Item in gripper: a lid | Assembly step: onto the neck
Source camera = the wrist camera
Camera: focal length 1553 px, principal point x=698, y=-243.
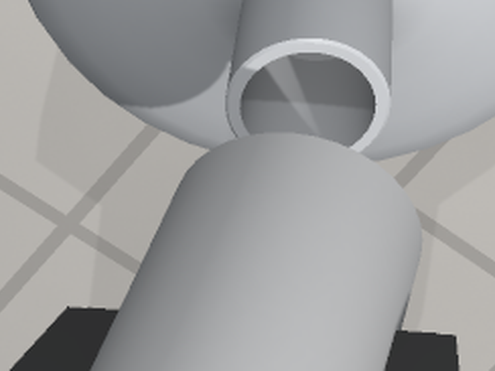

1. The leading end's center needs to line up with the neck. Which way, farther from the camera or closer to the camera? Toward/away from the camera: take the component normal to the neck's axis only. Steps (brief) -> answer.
Leading end at x=299, y=226, neck at x=308, y=106
Gap along the axis ≈ 10.0 mm
Pushed straight on, it lands at x=307, y=140
Its miss has a component of 34.0 px farther from the camera
Scale that way ≈ 10.01 px/mm
Offset = 34.0 / 10.01 = 3.4 mm
=> closer
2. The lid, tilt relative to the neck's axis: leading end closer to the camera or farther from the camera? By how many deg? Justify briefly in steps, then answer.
If it were straight, the lid would be seen about 42° from end-on
It's seen about 47° from end-on
Its tail end leans 47 - 42 = 5° farther from the camera, so its leading end points closer to the camera
=> closer, 5°
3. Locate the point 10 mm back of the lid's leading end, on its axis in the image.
x=260, y=330
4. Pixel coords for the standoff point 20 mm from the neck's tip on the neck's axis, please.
x=290, y=288
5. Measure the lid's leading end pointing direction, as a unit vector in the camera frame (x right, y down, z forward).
[0.04, -0.46, 0.89]
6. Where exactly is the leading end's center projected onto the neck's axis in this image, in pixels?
x=300, y=190
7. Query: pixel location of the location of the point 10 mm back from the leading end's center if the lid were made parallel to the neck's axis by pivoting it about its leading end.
x=289, y=326
